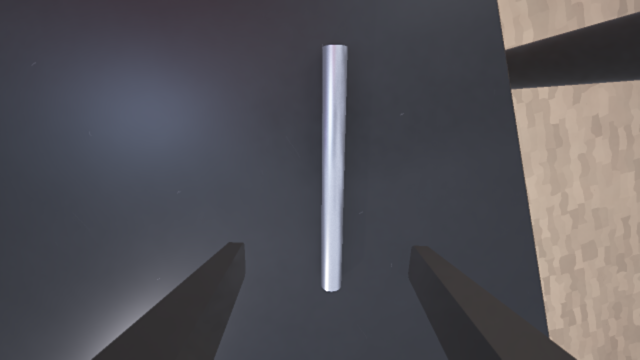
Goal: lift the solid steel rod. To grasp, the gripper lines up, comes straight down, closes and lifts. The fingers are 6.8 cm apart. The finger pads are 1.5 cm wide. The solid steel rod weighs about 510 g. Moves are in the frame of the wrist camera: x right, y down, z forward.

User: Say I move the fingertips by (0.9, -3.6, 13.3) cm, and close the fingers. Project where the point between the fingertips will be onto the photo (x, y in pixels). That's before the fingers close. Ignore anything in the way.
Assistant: (333, 175)

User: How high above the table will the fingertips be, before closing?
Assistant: 1.0 cm

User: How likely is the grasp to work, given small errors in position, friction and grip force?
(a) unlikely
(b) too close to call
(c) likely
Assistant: c

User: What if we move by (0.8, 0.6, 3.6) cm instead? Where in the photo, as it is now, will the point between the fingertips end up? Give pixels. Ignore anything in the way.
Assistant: (340, 250)

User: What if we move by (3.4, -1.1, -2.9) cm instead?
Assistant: (440, 250)

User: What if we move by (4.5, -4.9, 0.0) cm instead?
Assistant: (438, 140)

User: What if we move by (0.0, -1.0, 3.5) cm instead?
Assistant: (326, 222)
